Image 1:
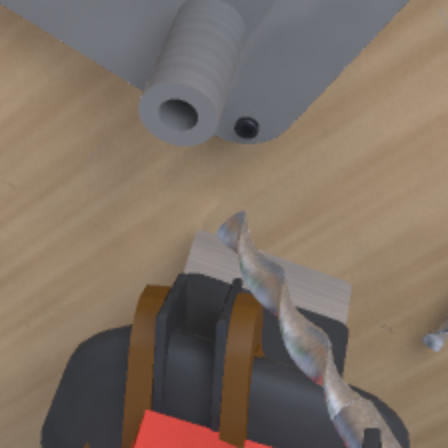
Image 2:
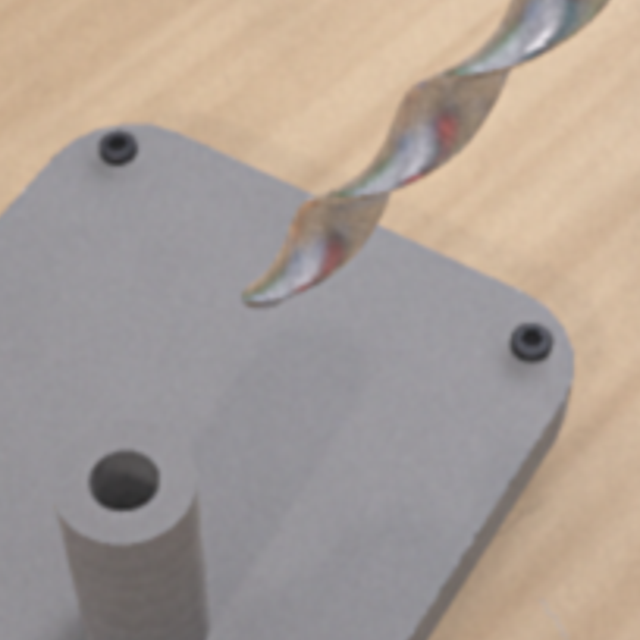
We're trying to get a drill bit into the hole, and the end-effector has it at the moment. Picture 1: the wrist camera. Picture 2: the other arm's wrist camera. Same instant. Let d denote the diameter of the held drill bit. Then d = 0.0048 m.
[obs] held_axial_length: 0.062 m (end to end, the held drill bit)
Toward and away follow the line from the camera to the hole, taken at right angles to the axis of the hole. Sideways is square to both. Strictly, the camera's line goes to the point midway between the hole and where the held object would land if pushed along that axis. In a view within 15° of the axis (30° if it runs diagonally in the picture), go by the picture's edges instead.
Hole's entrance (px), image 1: [178, 115]
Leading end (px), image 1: [231, 223]
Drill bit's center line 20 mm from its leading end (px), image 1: [297, 327]
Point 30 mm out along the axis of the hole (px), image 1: [124, 260]
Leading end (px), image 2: [266, 293]
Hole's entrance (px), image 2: [124, 480]
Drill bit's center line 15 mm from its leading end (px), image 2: [394, 161]
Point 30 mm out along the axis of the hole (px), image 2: [81, 231]
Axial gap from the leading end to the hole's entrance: 22.1 mm
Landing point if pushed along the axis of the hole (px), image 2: [273, 469]
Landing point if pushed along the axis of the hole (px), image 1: [260, 120]

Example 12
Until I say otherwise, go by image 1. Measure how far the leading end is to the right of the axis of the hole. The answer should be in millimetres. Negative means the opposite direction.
10.9

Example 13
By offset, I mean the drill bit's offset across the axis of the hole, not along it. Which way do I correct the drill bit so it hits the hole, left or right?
left

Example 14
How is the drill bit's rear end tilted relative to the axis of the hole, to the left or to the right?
Right

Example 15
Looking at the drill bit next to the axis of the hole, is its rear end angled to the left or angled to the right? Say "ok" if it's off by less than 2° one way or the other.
Right
